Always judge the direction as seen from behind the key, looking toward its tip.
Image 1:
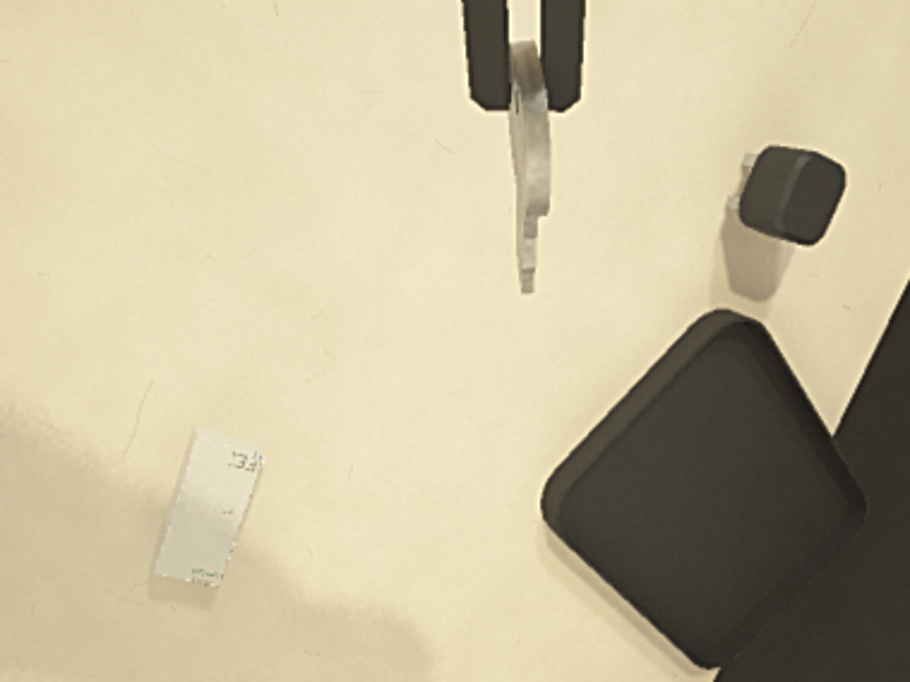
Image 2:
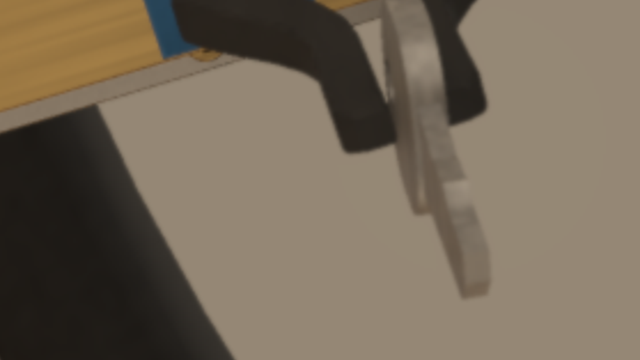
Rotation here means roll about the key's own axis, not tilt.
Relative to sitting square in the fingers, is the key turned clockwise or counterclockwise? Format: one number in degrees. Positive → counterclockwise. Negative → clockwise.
9.2
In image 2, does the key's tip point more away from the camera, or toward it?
Toward
